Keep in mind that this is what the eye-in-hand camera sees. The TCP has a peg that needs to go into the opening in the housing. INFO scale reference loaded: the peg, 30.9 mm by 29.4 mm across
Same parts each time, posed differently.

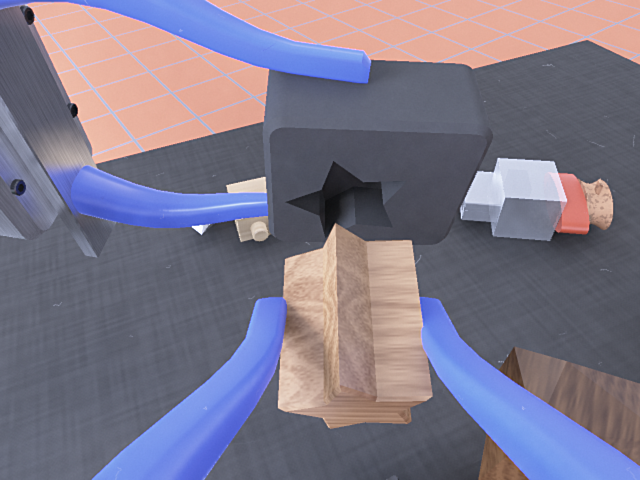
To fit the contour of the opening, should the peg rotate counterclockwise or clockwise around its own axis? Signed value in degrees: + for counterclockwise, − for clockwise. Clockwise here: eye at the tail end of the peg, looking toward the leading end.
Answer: 0.0

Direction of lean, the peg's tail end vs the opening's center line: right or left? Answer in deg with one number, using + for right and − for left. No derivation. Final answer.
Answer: 0.0

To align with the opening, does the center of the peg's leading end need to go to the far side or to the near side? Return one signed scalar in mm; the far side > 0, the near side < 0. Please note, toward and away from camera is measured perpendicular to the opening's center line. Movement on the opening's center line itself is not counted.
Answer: 0

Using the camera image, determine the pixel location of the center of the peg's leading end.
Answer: (350, 258)

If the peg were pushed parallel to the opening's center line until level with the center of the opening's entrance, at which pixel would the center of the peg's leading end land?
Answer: (348, 204)

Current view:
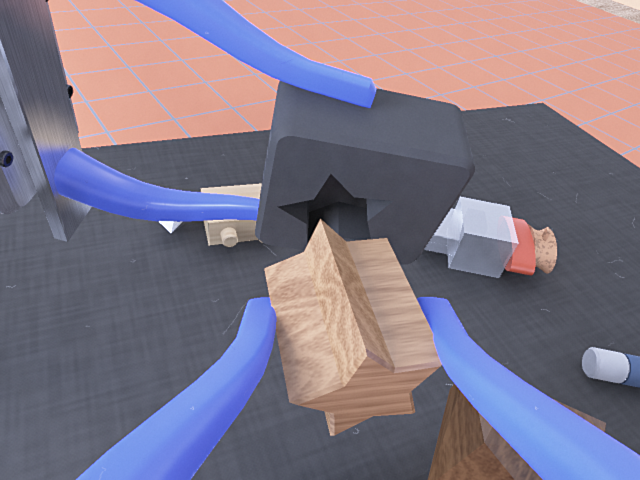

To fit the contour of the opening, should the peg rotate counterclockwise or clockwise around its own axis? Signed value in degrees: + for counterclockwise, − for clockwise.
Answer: -0.3

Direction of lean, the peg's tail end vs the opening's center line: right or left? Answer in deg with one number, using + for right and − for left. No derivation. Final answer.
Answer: 14.2

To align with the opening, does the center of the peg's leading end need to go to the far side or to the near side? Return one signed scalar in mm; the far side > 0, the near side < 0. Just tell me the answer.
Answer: 5

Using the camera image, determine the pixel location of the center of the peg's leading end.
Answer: (327, 264)

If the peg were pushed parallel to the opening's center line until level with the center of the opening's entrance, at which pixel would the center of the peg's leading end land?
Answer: (329, 203)

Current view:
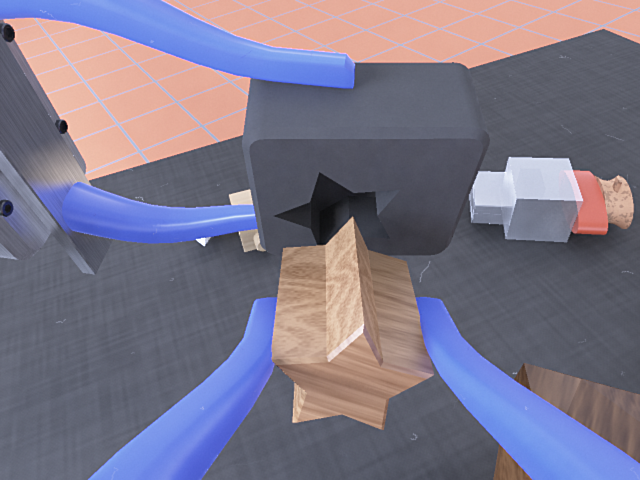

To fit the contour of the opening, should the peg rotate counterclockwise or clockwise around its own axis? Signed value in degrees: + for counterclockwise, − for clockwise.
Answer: 25.4

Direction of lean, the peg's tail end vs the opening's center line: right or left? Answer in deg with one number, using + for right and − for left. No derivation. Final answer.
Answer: 0.8

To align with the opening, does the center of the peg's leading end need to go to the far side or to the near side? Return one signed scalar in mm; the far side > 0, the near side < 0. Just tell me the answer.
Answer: -8

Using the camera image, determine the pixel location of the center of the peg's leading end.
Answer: (342, 268)

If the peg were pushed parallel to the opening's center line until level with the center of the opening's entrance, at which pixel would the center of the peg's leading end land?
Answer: (341, 234)

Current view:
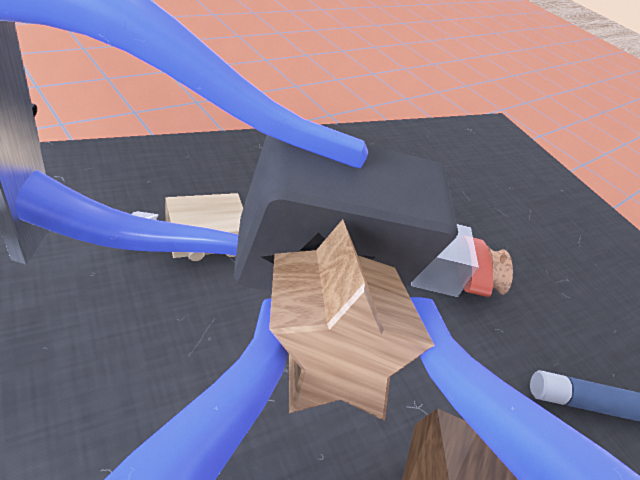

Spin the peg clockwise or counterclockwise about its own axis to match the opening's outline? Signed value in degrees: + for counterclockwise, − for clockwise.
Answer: 9.5

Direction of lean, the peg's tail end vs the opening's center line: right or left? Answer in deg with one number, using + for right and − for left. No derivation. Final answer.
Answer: 3.9

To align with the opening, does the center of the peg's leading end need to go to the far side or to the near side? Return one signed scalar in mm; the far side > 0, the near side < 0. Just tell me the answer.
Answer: 10

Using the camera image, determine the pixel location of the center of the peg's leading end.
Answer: (332, 277)

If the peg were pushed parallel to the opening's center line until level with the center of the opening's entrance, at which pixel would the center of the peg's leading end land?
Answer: (331, 246)

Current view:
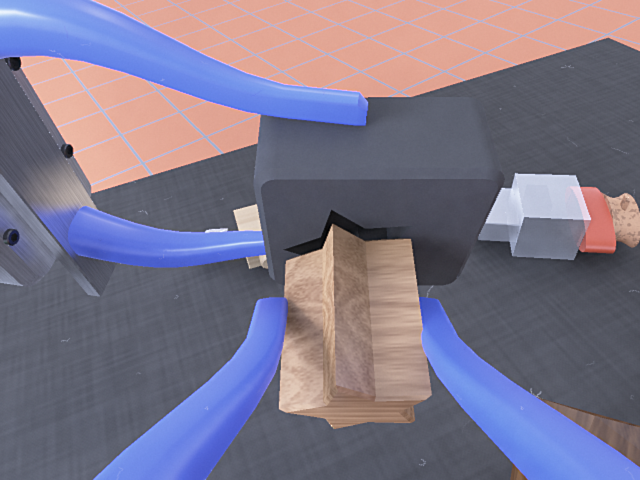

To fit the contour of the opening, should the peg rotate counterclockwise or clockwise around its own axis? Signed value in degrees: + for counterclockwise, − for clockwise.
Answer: 0.0

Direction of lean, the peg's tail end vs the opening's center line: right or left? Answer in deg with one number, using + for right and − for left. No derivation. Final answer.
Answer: 0.0

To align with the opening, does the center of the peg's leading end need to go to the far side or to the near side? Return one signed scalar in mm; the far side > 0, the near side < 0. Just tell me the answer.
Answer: 0

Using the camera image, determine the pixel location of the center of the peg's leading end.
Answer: (351, 258)

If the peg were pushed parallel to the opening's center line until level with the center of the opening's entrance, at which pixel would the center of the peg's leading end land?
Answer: (351, 249)

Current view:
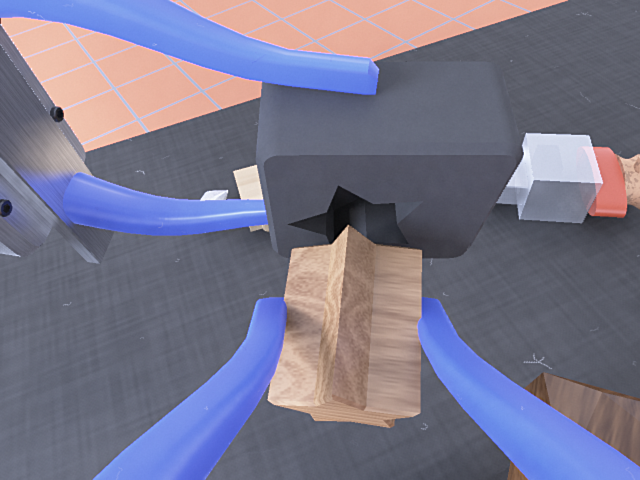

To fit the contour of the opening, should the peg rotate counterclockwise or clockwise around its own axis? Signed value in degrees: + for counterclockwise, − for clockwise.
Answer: 7.1

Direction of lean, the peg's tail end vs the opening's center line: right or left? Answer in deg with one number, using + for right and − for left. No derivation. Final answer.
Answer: -6.5

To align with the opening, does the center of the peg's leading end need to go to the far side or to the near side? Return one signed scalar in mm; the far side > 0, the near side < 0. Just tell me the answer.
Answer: -6

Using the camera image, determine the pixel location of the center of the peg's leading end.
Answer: (357, 256)

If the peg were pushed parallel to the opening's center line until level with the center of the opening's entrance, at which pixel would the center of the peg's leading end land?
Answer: (356, 236)

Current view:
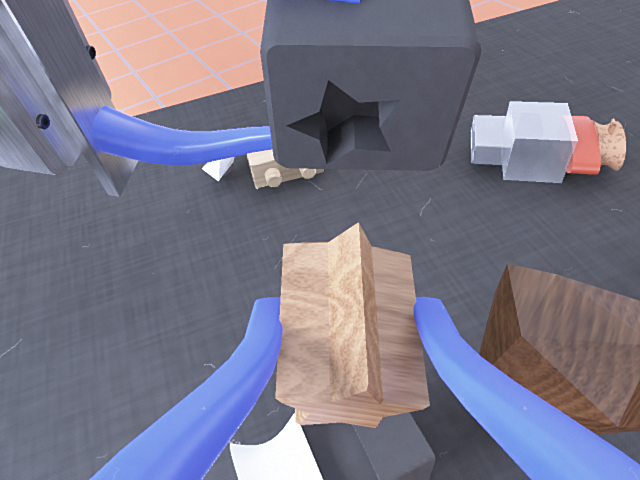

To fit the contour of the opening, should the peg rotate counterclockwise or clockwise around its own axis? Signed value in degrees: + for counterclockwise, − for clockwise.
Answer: 27.3

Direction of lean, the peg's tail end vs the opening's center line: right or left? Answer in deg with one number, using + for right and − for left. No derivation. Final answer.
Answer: 1.6

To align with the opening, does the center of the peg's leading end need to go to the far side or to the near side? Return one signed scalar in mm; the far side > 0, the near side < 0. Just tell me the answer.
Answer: -5

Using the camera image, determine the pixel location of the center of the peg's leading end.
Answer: (343, 258)

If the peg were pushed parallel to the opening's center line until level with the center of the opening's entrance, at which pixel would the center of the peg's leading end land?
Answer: (343, 140)

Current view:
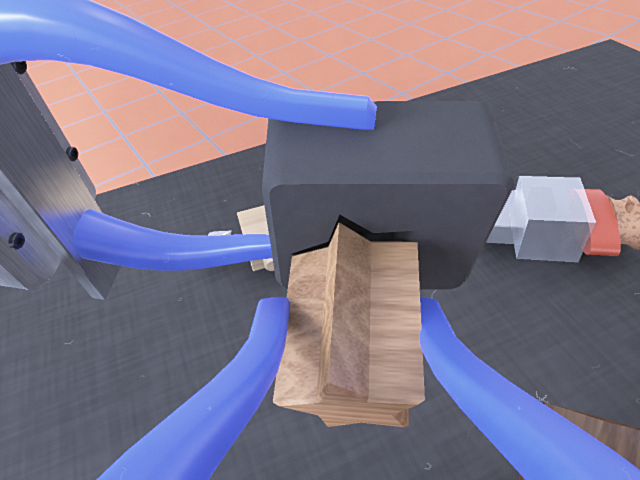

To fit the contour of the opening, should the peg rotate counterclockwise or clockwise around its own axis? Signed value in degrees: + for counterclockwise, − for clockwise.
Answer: 0.0

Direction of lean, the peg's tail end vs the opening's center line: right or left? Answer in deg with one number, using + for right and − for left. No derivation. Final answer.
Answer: -4.5

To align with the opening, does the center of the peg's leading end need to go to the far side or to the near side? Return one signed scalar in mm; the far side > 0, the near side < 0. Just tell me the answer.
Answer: 0

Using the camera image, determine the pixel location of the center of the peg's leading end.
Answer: (357, 258)

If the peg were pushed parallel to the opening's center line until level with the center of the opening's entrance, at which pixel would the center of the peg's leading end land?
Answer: (357, 253)
